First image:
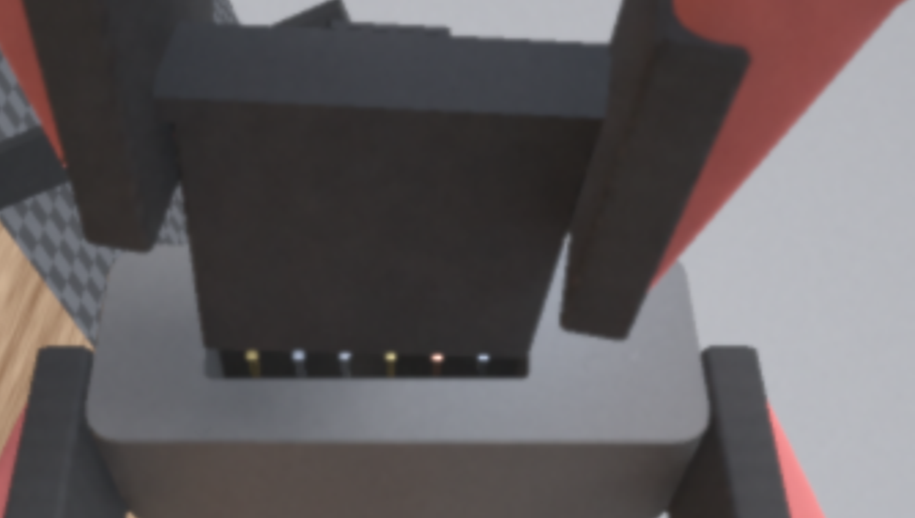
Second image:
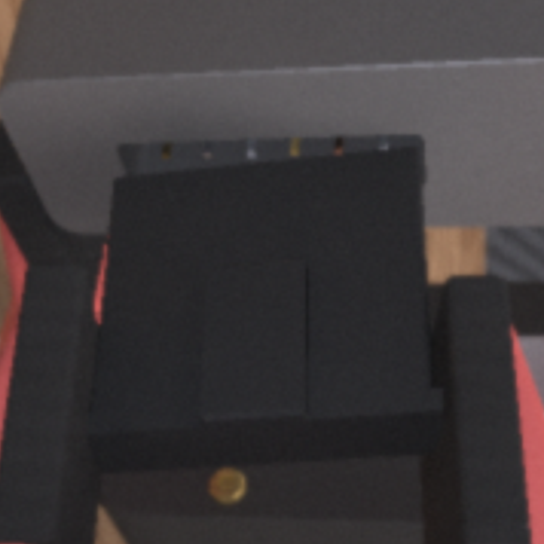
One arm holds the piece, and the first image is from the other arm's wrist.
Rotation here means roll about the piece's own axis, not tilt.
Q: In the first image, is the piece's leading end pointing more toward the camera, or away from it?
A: away
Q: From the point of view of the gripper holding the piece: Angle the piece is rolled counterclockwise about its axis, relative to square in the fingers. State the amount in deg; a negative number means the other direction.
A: +11
